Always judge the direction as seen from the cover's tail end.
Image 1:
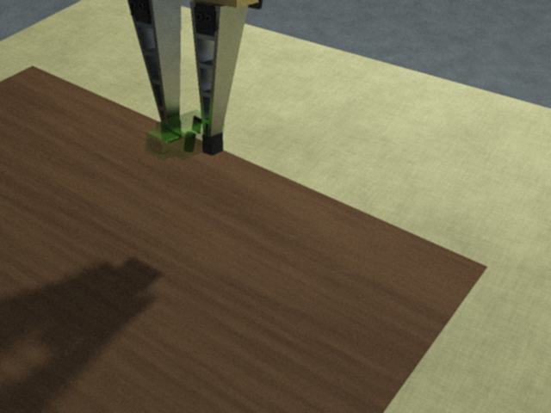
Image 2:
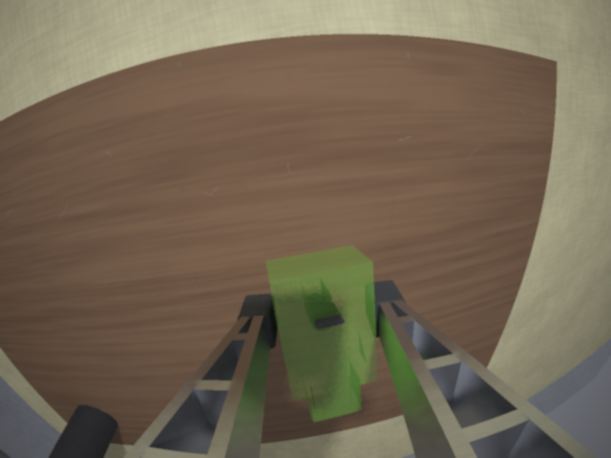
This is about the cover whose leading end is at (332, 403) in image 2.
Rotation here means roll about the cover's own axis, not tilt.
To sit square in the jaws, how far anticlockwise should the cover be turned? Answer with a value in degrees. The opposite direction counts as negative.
-10
